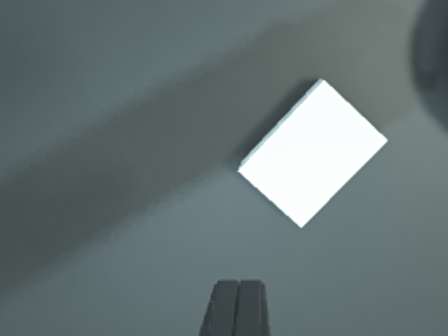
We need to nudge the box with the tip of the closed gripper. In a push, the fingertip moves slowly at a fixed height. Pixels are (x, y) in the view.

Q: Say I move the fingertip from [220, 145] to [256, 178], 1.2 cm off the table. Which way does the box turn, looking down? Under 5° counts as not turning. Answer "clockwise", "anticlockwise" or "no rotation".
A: anticlockwise
